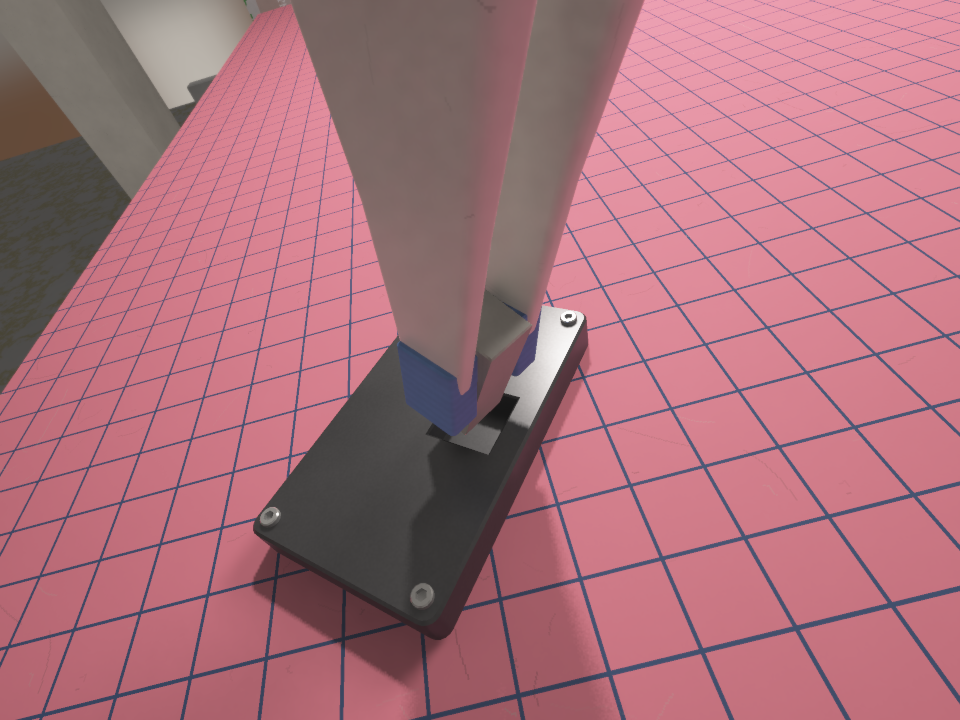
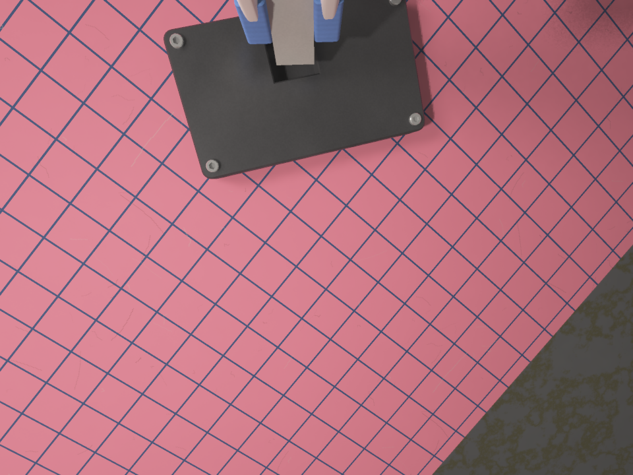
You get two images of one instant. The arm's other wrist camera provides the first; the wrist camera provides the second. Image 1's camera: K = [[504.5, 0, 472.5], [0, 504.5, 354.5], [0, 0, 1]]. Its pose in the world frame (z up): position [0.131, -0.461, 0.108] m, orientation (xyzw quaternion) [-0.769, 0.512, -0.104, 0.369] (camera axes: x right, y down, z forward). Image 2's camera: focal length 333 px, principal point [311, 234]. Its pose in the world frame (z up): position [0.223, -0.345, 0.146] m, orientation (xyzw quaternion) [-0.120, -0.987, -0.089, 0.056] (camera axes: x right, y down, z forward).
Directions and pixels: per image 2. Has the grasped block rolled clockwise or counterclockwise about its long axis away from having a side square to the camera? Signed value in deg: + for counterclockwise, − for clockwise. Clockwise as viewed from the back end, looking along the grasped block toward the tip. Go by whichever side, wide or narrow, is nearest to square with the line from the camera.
-4

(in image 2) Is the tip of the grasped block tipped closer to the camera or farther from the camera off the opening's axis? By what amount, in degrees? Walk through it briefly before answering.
Tip at [295, 49]
20 mm back along its center line: [291, 6]
If it were straight, that would be at [299, 28]
The difference has a component of 20.3 px farther from the camera
At about 3.0 px/mm, that's 20.3 / 3.0 = 6.8 mm
Its back end leans asin(6.8 / 20) = 20° that way, so its tip points closer to the camera
So: 20° closer

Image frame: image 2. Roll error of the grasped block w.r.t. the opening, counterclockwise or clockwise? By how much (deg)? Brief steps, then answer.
Across its tip, its midline runs from [277, 50] to [312, 48]
Matched to the opening, that would run from [278, 53] to [312, 45]
So it's rolled about 13° clockwise
So: 13° clockwise
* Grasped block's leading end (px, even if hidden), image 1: [462, 401]
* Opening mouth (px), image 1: [473, 415]
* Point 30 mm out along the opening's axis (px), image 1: [447, 347]
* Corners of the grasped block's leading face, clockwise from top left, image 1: [426, 400], [460, 371], [497, 402], [464, 434]
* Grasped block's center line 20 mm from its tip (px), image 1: [474, 363]
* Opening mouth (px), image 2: [291, 53]
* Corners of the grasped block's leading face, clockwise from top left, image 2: [277, 35], [312, 34], [313, 64], [277, 65]
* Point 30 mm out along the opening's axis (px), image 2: [297, 21]
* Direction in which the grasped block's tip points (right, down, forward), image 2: [0.02, 0.22, 0.97]
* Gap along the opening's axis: 7.3 mm
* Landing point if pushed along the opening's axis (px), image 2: [293, 55]
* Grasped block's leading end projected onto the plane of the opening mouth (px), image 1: [468, 416]

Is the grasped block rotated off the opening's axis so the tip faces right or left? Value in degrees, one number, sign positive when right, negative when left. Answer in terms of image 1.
-19

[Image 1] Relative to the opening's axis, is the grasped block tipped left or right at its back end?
Right

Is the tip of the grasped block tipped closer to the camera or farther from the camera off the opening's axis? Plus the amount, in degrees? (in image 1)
15° farther

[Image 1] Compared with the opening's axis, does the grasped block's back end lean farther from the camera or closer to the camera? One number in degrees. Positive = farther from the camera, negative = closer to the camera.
-15
